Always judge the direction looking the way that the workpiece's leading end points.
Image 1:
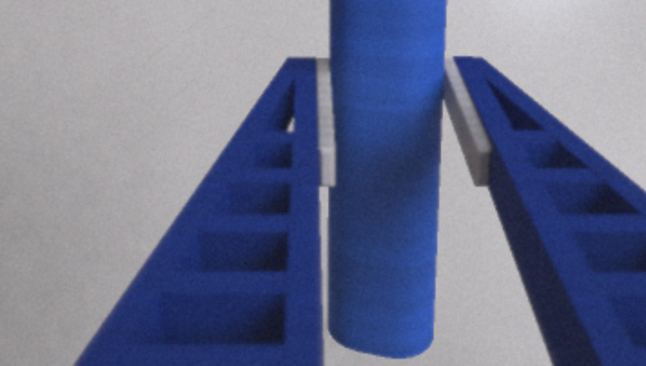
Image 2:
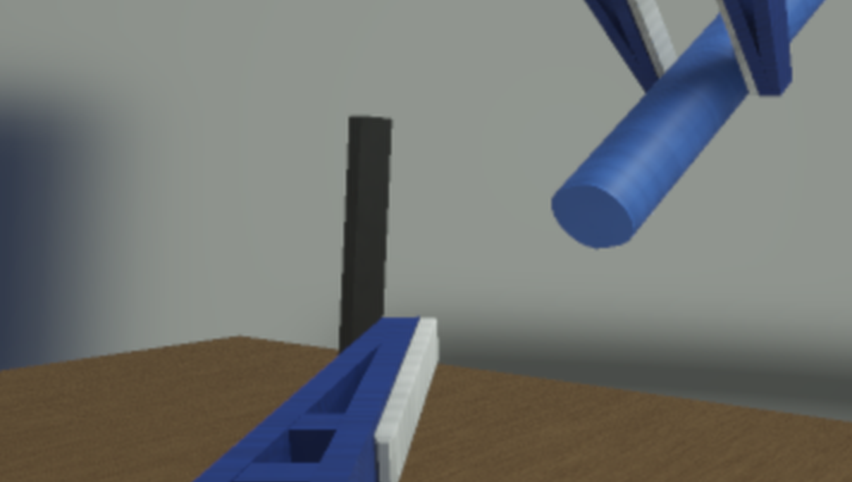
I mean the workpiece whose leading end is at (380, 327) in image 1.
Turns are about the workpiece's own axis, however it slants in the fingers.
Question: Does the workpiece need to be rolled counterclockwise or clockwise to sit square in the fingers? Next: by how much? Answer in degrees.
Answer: Counterclockwise, 16°

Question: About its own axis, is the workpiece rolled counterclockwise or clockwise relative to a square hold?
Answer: Clockwise

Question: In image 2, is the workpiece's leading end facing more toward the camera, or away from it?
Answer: Toward

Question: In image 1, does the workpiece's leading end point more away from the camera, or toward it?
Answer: Away
